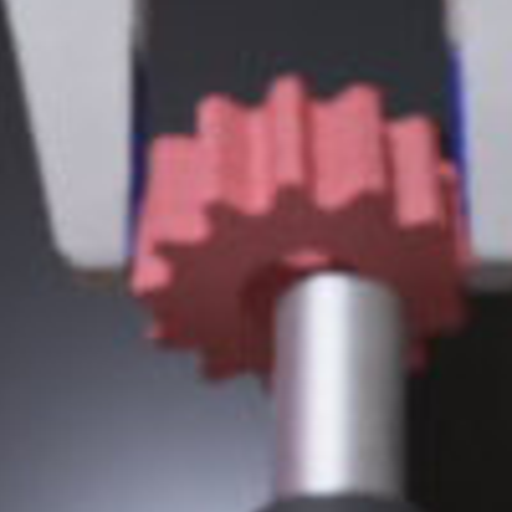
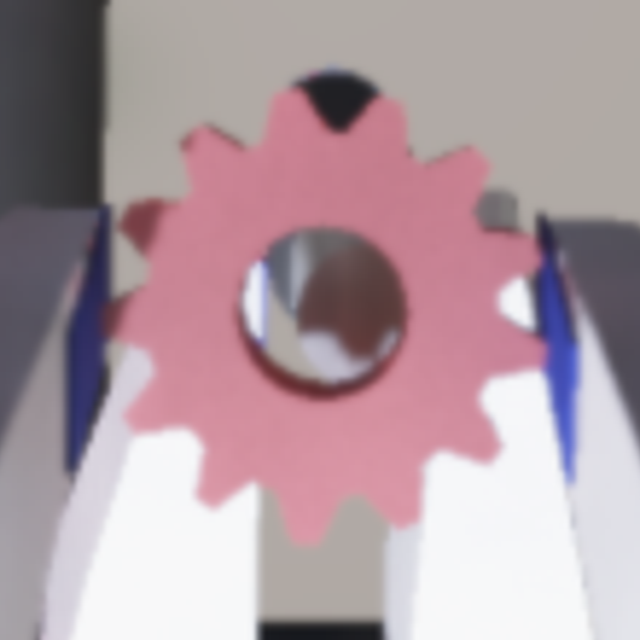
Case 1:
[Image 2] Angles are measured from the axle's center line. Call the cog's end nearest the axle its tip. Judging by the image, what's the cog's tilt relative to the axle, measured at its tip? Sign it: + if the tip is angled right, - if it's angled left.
3°

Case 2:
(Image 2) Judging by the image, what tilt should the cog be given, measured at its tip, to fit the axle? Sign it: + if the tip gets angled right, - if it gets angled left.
-3°

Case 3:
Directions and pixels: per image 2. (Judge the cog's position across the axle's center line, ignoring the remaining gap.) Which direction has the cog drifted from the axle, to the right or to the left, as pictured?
It has drifted to the left.

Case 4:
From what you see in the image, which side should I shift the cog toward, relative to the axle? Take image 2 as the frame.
The right

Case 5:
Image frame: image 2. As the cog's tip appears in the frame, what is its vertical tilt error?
Tip tilted down

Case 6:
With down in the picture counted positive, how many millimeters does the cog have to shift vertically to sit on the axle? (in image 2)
2.3 mm

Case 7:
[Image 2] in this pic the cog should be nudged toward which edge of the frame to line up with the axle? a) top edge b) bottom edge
b
